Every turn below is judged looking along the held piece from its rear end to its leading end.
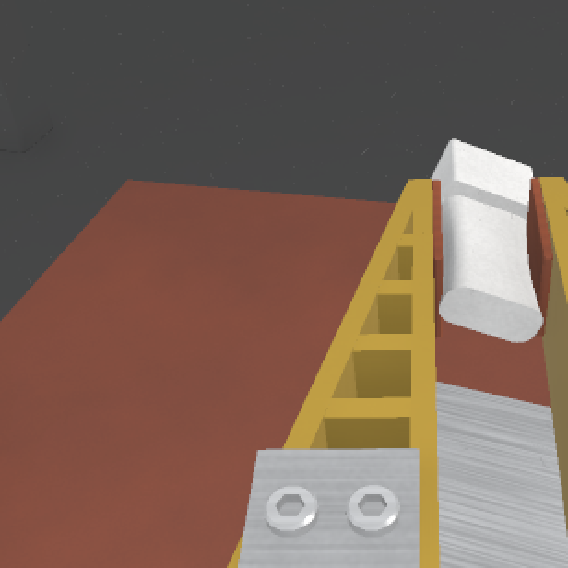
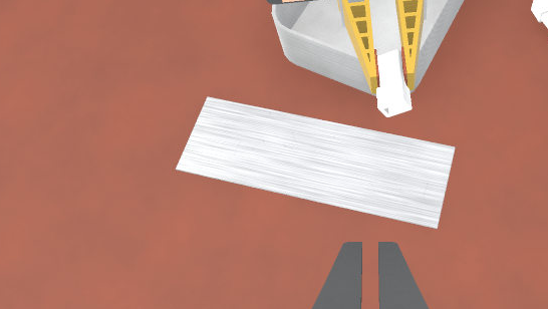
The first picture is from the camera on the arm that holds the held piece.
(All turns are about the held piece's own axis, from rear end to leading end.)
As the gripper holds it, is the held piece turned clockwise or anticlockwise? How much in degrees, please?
Clockwise, 24°
